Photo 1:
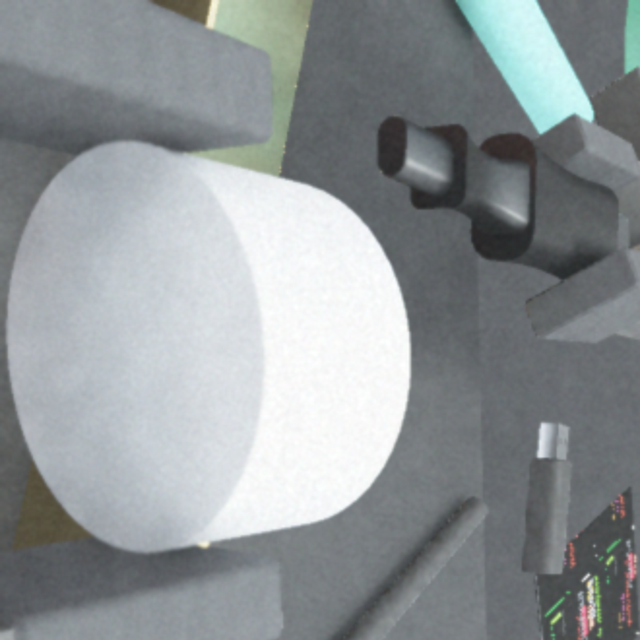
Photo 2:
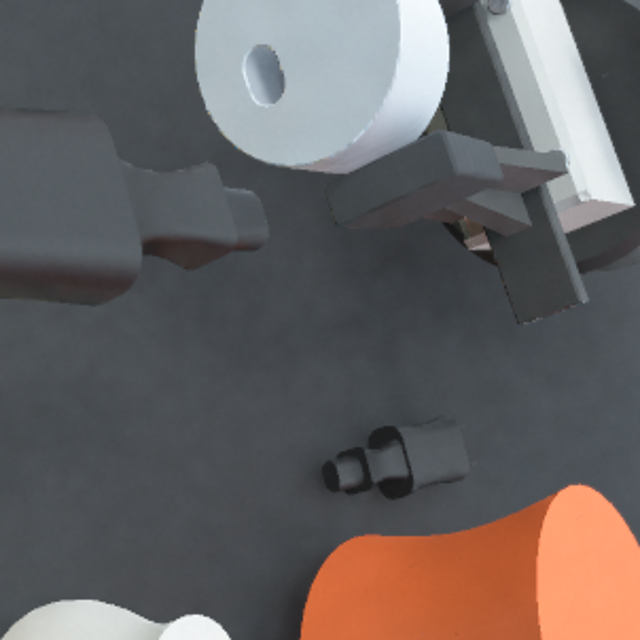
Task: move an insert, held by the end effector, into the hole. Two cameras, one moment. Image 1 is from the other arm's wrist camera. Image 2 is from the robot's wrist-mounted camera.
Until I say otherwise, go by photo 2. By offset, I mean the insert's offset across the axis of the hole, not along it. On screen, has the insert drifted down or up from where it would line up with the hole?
Down
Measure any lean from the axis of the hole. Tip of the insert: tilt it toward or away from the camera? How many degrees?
Away, 4°
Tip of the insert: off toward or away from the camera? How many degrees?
Toward, 4°
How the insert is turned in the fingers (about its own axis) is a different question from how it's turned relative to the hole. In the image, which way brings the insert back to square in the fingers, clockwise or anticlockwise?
clockwise
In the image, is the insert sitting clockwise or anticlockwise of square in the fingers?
anticlockwise
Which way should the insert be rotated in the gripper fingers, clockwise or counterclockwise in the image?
Clockwise
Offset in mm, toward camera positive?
14.4 mm
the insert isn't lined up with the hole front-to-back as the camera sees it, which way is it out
forward, toward the camera
